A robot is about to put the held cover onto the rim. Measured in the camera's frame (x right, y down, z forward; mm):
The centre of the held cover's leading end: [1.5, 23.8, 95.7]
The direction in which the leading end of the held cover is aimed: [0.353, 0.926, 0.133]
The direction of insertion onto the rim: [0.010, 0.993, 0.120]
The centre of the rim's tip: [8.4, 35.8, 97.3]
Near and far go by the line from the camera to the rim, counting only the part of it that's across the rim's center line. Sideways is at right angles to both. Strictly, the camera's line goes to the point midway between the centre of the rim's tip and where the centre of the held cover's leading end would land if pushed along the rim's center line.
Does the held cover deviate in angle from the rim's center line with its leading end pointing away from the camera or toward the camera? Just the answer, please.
Away

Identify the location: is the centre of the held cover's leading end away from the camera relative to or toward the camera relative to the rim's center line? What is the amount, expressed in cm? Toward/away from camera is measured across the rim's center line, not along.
Toward, 0.1 cm

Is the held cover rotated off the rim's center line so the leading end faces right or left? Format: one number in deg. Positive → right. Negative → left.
20

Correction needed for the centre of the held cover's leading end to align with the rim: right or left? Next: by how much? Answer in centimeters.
Right, 0.7 cm
